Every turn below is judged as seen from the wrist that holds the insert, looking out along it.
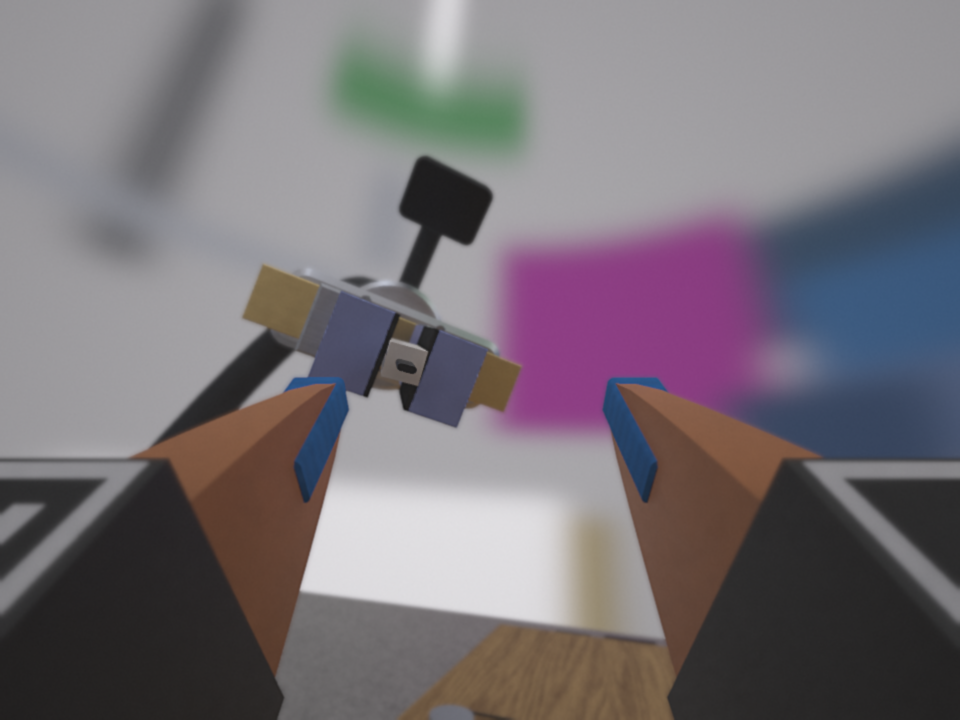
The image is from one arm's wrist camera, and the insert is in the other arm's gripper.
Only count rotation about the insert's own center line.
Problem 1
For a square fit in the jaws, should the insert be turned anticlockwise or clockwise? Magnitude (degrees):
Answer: 5 degrees anticlockwise
